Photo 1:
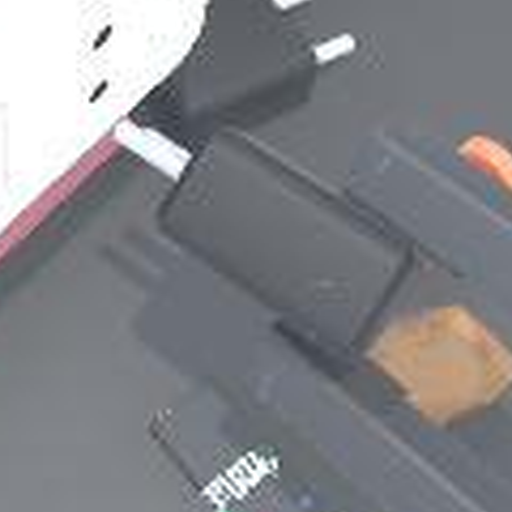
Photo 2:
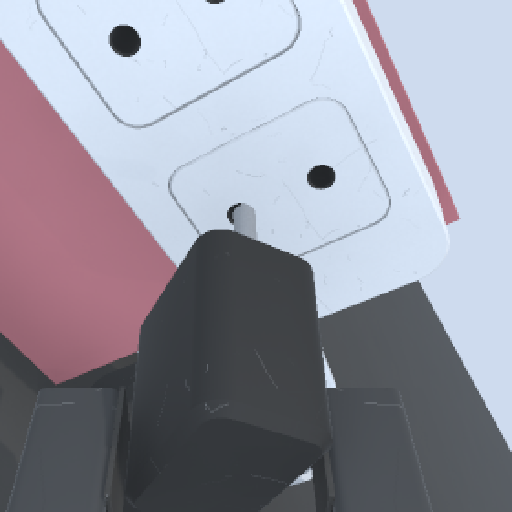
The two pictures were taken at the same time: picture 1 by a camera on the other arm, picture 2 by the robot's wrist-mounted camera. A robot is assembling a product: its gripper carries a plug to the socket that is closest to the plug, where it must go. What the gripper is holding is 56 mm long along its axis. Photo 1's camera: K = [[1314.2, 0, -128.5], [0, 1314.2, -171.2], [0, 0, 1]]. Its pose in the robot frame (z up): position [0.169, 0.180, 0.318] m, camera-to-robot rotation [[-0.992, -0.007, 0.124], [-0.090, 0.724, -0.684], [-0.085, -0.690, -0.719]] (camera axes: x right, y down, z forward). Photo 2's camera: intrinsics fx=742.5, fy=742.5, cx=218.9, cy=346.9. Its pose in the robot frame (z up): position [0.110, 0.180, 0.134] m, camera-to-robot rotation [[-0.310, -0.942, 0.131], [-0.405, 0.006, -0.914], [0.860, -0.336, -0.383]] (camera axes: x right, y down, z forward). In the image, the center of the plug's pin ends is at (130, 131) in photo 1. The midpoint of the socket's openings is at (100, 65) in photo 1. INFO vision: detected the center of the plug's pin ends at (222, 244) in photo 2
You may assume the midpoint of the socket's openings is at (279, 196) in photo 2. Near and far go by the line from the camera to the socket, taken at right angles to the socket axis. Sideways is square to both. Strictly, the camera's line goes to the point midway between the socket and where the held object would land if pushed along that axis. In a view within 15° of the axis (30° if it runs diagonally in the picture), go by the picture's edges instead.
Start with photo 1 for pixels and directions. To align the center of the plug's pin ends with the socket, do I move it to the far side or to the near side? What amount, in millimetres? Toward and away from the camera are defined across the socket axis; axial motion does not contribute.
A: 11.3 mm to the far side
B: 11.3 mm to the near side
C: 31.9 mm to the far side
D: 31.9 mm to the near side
B

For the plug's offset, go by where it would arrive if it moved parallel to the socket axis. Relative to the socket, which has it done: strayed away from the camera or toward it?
away

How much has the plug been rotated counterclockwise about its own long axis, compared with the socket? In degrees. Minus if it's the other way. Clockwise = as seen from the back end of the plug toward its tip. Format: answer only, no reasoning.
32

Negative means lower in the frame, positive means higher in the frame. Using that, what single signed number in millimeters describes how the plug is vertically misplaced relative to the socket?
-6.6 mm

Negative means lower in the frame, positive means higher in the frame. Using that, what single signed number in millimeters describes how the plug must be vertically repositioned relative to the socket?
+6.6 mm

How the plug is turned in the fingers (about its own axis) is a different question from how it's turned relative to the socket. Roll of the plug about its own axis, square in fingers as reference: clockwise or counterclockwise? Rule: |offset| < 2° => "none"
Clockwise

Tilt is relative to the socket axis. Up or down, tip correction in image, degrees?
Up 5°

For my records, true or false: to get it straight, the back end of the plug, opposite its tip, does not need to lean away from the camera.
True
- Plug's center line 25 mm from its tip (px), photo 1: (240, 204)
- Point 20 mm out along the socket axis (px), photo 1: (181, 128)
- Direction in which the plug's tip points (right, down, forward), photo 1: [-0.74, -0.44, 0.51]
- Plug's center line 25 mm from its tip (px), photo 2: (222, 334)
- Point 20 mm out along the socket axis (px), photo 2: (281, 254)
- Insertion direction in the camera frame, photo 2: [0.05, -0.70, 0.72]
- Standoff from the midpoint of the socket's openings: 9.0 mm
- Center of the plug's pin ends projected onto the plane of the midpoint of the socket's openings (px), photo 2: (224, 219)
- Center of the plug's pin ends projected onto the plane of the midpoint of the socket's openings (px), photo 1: (95, 103)

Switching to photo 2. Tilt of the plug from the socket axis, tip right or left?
Left

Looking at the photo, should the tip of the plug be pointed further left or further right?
It should be pointed further right.
